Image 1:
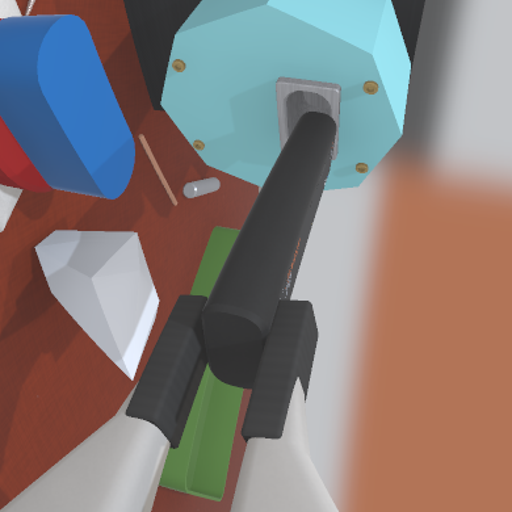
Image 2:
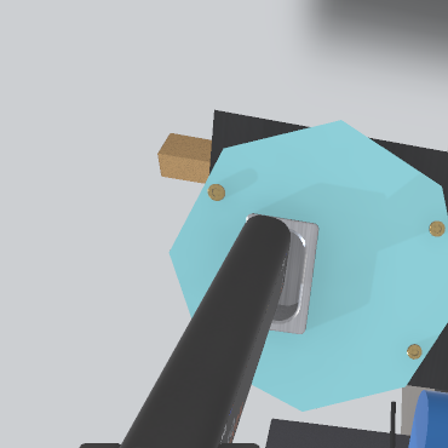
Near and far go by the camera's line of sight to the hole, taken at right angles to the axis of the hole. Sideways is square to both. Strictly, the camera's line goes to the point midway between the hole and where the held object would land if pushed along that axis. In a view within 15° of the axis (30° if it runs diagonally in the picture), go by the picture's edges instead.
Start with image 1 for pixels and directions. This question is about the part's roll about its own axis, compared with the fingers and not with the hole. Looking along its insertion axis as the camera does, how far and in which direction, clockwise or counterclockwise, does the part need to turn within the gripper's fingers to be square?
It needs to turn 14° counterclockwise in the fingers.
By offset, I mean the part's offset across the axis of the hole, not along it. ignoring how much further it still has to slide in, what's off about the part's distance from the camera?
it's too far
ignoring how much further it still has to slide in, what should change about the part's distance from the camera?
make it closer
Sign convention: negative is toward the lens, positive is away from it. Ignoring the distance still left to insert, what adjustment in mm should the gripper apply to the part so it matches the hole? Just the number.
-5
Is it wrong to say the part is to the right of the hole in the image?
No
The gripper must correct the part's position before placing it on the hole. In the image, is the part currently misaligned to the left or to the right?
To the right
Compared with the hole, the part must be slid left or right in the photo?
Left
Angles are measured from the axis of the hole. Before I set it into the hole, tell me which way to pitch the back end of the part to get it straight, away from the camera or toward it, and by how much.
Away from the camera by 19°
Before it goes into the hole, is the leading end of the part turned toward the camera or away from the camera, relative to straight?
away
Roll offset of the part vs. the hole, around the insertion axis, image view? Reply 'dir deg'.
cw 4
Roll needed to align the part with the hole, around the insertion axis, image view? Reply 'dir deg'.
ccw 4
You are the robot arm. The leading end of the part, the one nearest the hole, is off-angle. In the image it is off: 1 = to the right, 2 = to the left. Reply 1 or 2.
1
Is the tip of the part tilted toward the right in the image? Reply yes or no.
yes
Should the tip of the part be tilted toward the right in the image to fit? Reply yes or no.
no
